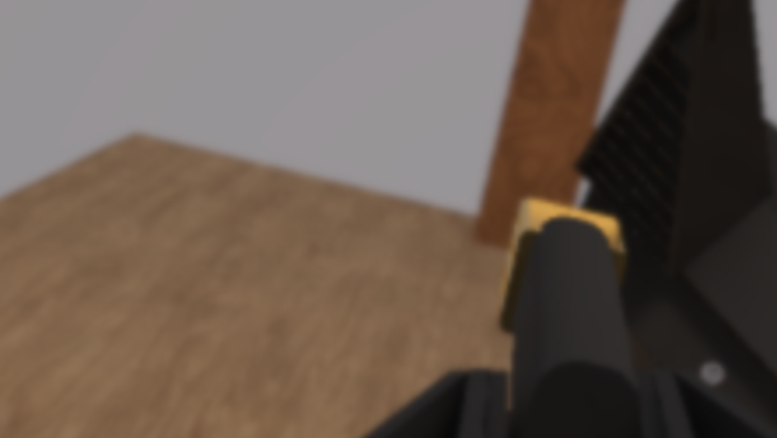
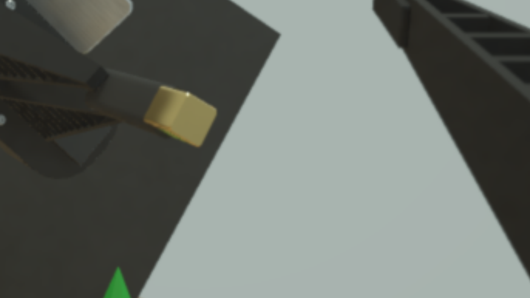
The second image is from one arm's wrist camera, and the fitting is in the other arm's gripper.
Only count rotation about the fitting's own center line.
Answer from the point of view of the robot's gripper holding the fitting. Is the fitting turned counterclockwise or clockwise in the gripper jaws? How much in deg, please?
14° clockwise
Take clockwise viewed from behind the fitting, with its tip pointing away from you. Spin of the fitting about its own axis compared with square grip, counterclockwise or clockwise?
clockwise
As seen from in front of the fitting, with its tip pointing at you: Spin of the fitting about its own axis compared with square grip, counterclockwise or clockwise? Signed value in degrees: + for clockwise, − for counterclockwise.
-14
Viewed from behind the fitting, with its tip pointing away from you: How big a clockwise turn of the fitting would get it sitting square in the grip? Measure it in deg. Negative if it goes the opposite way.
-14
